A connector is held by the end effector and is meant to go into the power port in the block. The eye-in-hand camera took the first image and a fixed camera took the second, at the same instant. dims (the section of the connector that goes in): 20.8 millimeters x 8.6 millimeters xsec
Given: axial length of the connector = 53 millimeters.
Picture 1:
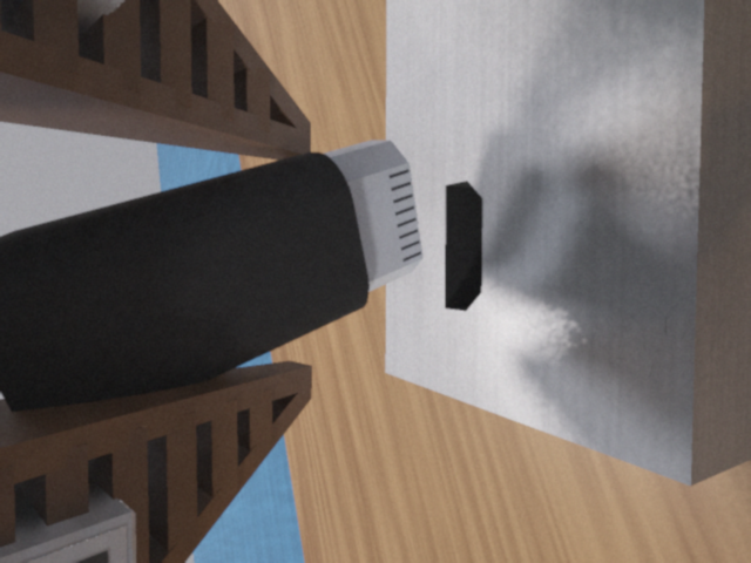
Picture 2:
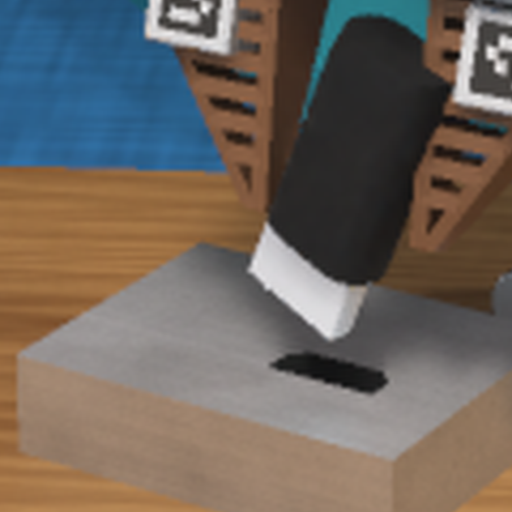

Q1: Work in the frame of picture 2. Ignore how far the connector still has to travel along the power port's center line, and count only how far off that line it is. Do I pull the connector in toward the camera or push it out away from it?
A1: Pull it in toward the camera, 2.7 mm.
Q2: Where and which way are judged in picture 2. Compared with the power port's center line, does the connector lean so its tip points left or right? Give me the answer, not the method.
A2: Left
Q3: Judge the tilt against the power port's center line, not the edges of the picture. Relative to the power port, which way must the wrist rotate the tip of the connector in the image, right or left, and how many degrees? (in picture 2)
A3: Right, 17.2 degrees
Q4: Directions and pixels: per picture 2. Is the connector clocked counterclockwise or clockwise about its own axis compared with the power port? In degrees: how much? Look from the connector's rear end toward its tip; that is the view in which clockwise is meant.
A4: Clockwise, 12.2°
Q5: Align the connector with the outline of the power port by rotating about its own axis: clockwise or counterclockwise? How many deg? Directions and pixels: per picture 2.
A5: Counterclockwise, 12.2°
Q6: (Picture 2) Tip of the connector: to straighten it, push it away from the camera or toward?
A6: Toward
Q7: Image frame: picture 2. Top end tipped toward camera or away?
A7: toward
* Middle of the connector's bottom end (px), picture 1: (399, 208)
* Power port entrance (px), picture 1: (462, 246)
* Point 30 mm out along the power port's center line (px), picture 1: (292, 242)
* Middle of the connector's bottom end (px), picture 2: (305, 300)
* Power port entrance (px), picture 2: (332, 371)
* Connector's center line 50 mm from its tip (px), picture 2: (396, 63)
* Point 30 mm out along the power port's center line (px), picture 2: (334, 213)
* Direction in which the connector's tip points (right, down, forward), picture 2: [-0.26, 0.79, 0.56]
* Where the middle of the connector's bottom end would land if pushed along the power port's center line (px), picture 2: (304, 364)
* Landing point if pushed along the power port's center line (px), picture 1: (462, 213)
